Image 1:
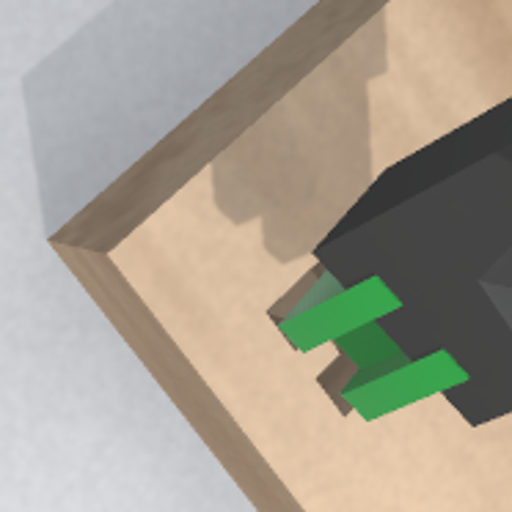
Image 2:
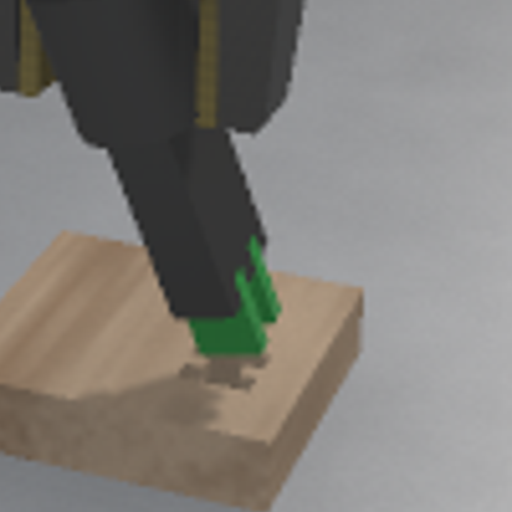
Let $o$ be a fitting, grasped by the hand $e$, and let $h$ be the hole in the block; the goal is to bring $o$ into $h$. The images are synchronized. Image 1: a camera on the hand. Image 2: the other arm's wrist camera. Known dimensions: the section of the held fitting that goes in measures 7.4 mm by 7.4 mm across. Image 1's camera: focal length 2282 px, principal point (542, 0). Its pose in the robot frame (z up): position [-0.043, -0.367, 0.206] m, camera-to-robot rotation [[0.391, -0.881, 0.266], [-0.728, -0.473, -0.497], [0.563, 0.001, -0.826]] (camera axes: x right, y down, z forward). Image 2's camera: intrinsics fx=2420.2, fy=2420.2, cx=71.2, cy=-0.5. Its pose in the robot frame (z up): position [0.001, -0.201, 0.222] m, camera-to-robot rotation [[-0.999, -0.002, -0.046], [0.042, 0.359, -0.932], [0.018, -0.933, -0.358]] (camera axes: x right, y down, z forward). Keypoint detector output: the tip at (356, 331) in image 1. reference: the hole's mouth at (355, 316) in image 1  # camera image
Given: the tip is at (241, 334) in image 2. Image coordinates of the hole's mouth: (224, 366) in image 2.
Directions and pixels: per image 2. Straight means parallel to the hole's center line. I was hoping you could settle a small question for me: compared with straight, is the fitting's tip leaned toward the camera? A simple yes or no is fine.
No
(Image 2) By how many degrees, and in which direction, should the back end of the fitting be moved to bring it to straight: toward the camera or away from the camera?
10°, away from the camera
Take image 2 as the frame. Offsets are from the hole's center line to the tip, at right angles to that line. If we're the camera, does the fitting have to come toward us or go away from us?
away from us
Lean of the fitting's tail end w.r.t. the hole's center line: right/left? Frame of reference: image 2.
Left
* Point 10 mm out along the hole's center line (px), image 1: (445, 337)
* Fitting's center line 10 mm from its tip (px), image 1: (454, 284)
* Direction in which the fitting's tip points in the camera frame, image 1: [-0.57, 0.36, 0.74]
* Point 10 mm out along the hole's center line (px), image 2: (228, 285)
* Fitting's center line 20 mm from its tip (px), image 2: (186, 187)
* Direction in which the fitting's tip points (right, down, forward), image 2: [0.32, 0.83, 0.46]
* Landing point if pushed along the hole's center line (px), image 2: (239, 378)
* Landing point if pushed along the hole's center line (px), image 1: (309, 319)
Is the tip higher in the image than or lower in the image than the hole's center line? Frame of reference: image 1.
Lower
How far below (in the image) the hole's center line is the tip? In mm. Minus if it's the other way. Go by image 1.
1
